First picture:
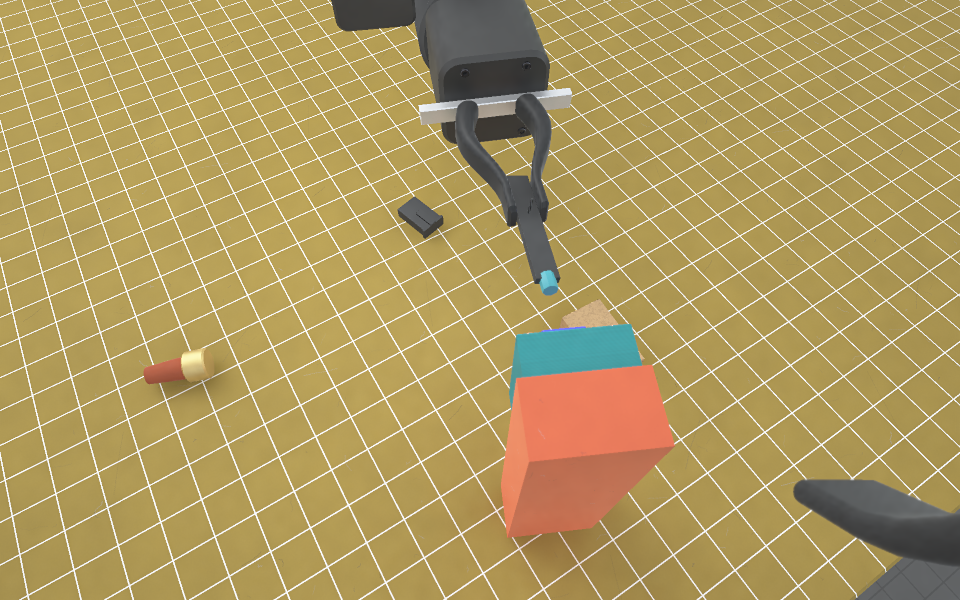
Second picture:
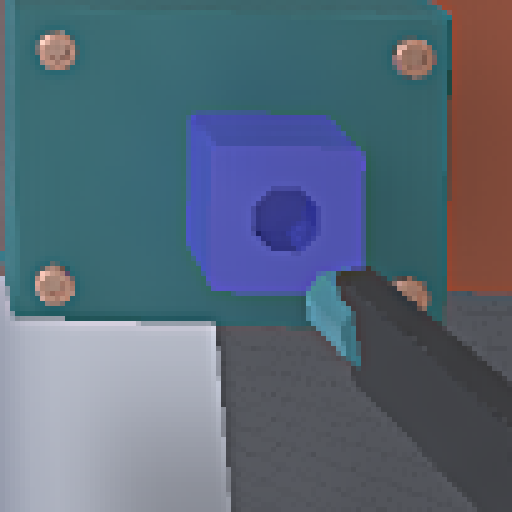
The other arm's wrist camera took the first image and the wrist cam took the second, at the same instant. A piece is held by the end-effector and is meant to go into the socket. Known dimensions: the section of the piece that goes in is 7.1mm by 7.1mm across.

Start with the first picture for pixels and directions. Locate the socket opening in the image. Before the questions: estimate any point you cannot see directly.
(561, 338)
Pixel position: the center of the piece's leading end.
(550, 290)
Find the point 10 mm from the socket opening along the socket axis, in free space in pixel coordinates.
(557, 318)
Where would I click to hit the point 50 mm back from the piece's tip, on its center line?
(526, 211)
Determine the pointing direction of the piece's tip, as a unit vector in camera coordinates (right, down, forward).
[0.17, 0.80, -0.58]
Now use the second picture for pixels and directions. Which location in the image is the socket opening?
(286, 220)
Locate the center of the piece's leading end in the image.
(338, 301)
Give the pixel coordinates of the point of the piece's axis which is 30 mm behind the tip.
(492, 445)
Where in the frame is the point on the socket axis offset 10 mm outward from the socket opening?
(312, 255)
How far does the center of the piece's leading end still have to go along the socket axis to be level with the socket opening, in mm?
23.4 mm
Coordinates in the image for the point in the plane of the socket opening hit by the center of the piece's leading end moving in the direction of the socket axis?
(274, 213)
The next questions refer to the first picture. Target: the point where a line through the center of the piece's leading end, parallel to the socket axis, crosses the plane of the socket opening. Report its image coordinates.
(559, 337)
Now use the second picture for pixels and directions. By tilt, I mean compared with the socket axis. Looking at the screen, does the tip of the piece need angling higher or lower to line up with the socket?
Higher
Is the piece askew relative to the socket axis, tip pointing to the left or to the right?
Left
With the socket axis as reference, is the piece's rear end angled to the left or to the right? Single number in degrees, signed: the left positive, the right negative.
-6
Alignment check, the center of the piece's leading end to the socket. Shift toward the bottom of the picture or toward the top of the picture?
Down
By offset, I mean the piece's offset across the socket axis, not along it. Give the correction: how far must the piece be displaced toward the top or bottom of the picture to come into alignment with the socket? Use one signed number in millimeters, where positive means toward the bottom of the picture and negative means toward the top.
+0.8 mm
